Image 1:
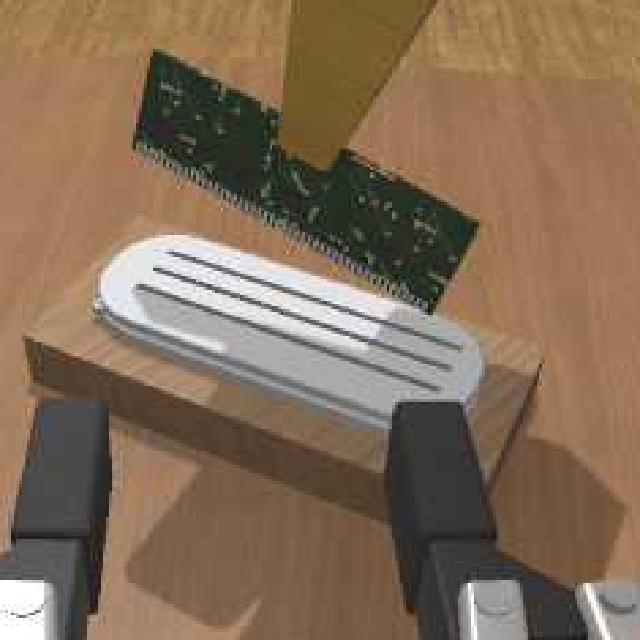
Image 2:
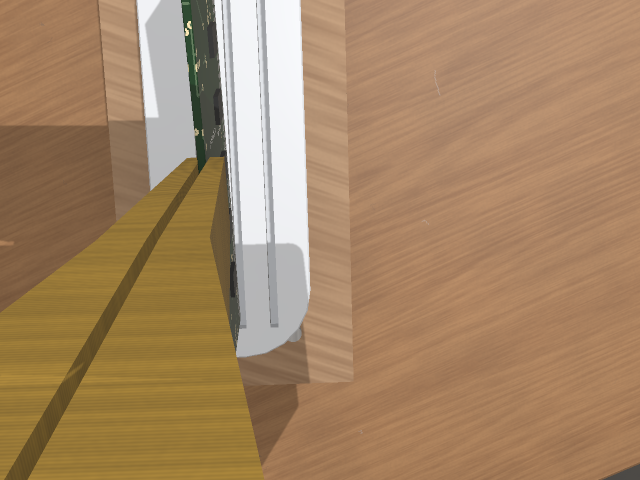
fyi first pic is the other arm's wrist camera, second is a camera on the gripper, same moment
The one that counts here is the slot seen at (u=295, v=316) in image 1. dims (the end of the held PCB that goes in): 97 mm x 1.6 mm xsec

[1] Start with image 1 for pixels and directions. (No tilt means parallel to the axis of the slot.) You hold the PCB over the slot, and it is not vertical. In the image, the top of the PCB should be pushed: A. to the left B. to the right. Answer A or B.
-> A
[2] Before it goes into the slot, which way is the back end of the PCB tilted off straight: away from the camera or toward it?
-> The back end is tilted 7° toward the camera.
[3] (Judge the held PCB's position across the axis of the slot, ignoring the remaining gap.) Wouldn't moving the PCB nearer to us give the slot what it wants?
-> Yes
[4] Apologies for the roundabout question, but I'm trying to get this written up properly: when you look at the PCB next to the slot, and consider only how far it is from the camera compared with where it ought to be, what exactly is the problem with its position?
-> It's too far from the camera
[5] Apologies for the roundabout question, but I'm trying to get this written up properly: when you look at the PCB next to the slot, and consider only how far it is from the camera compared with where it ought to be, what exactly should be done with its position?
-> Move it closer to the camera
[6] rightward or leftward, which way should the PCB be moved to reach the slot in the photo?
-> rightward
